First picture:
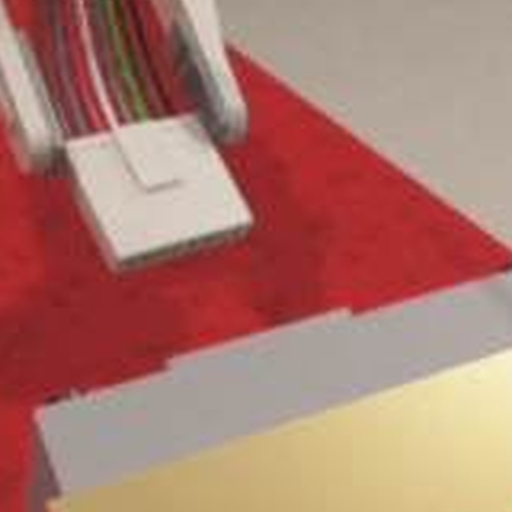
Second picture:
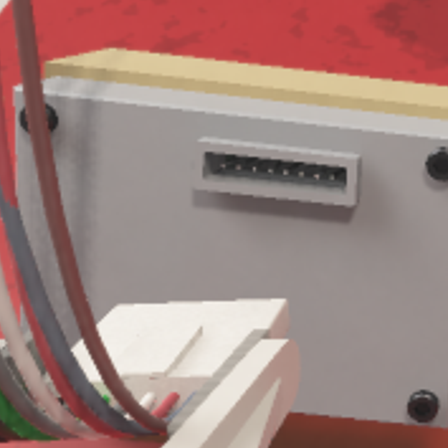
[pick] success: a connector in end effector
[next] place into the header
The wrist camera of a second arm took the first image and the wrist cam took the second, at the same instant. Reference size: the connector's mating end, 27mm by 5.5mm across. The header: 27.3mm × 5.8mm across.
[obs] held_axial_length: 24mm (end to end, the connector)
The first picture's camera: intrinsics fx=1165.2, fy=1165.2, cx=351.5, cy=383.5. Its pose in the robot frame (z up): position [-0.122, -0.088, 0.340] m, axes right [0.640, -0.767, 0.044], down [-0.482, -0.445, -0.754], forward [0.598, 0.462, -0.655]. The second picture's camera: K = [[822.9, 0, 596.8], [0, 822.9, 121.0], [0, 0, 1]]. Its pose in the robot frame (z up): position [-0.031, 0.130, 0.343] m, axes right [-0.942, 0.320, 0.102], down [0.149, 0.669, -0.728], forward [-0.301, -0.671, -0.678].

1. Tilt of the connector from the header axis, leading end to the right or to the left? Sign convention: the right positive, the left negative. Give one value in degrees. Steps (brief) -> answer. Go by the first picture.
Leading end at [184, 246]
20 mm back along its center line: [136, 154]
If it were straight, that would be at [145, 150]
The difference has a component of 10.3 px to the left
At about 5.57 px/mm, that's 10.3 / 5.57 = 1.8 mm
Its rear end leans asin(1.8 / 20) = 5° that way, so its leading end points to the right
Answer: 5

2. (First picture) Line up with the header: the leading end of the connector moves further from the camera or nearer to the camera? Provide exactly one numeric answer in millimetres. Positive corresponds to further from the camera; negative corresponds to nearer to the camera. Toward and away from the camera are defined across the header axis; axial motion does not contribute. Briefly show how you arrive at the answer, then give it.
The first picture: leading end at [184, 246], header at [253, 344]
The second picture: leading end at [204, 316], header at [274, 173]
Let g be the gap along the axis, d the offset away from the first picture's camera, and s the offset to the right in the first picture
s ≈ -4.6 mm
In the first picture it looks 20.5 mm out along the axis: 0.96 g - 0.28 d = 20.5
In the second picture it looks 22.2 mm out along the axis: 0.44 g + 0.78 d + 0.46 s = 22.2
Solving: g = 26.1 mm, d = 16.4 mm
Answer: -16.4

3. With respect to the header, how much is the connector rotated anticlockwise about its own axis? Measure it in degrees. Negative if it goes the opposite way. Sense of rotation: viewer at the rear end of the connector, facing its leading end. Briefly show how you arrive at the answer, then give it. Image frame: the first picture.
Across its leading end, its midline runs from [115, 266] to [249, 228]
Matched to the header, that would run from [113, 271] to [251, 223]
So it's rolled about 7° anticlockwise
Answer: 7

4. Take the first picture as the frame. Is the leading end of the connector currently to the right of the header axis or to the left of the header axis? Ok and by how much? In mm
left, 4.6 mm
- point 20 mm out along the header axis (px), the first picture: [209, 234]
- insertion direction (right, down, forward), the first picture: [0.38, 0.90, -0.22]
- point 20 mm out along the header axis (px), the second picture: [229, 205]
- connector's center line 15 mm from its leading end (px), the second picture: [166, 364]
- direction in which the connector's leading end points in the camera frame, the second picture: [-0.09, -0.24, 0.97]
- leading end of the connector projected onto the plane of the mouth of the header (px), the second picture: [266, 258]
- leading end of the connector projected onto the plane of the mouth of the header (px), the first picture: [238, 380]

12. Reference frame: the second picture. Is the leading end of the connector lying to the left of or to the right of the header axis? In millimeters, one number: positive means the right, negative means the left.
-2.9

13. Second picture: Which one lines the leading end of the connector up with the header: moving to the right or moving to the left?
right
